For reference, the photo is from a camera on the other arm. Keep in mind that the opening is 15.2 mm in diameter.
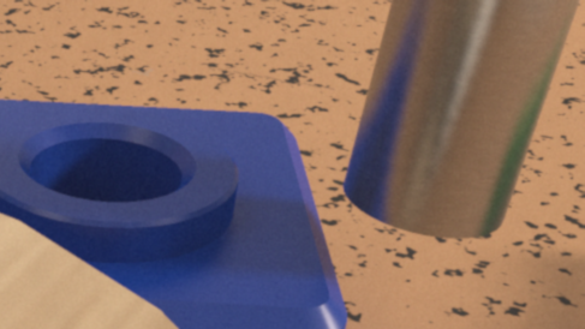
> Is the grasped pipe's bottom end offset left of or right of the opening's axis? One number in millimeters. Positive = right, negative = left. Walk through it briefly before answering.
Leading end at (422, 200), opening at (106, 160)
Gap along the axis ≈ 0.6 mm
Pushed straight in, it lands at (421, 205)
Its miss has a component of 317.5 px right
Scale that way ≈ 10.58 px/mm
Offset = 317.5 / 10.58 = 30.0 mm
So: 30.0
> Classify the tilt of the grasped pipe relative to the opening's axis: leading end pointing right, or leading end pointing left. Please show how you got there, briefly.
Leading end at (422, 200)
10 mm back along its center line: (452, 100)
If it were straight, that would be at (446, 101)
The difference has a component of 6.2 px right
At about 11.74 px/mm, that's 6.2 / 11.74 = 0.5 mm
Its tail end leans asin(0.5 / 10) = 3° that way, so its leading end points left
So: Left
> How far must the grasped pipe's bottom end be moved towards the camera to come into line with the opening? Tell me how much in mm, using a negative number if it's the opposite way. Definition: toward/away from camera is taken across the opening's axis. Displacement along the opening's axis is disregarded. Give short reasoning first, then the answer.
Leading end at (422, 200), opening at (106, 160)
Gap along the axis ≈ 0.6 mm
Pushed straight in, it lands at (421, 205)
Its miss has a component of 4.1 px closer to the camera
Scale that way ≈ 4.65 px/mm
Offset = 4.1 / 4.65 = 0.9 mm
So: -0.9
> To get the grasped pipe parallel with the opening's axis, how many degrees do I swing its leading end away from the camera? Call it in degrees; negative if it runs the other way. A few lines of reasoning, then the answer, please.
Leading end at (422, 200)
10 mm back along its center line: (452, 100)
If it were straight, that would be at (446, 101)
The difference has a component of 1.3 px farther from the camera
At about 4.42 px/mm, that's 1.3 / 4.42 = 0.3 mm
Its tail end leans asin(0.3 / 10) = 2° that way, so its leading end points closer to the camera
So: 2
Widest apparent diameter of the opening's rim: 153 px
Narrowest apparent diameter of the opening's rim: 67 px
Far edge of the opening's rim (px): (118, 128)
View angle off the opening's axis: 64°
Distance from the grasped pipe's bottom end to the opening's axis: 30.0 mm
